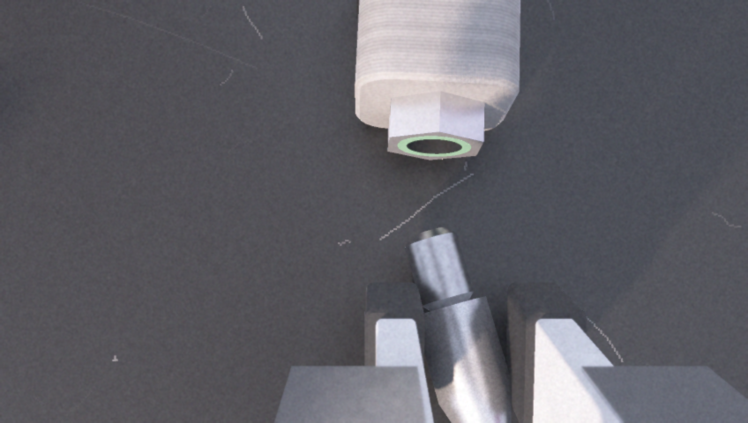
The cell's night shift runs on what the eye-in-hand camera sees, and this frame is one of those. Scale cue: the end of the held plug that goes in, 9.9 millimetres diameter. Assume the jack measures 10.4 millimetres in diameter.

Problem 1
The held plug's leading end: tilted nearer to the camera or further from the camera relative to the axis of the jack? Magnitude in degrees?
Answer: nearer, 3°
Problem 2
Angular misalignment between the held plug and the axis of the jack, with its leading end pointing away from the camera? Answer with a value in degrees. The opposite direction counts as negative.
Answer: -3
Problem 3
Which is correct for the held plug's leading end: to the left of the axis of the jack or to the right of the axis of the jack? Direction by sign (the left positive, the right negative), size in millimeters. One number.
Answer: 1
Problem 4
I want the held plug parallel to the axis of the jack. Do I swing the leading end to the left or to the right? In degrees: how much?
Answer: right, 18°
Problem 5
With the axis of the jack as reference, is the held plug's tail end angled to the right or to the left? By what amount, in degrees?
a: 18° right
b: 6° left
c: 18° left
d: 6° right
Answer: a
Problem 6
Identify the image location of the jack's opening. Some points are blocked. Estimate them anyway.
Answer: (434, 146)
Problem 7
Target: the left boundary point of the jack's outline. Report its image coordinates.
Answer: (406, 145)
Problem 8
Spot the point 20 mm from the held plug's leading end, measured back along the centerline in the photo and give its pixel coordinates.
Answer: (459, 338)
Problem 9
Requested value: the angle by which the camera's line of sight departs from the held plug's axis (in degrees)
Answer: 84°
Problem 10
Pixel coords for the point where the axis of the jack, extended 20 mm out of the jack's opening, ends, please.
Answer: (430, 253)
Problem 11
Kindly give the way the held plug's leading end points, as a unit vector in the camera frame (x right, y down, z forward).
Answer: [-0.27, -0.95, 0.15]
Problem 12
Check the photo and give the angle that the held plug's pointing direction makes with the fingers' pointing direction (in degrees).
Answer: 74°
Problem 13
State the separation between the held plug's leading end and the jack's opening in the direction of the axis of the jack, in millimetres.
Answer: 16 mm
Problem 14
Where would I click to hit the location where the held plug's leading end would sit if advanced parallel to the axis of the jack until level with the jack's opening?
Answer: (431, 148)
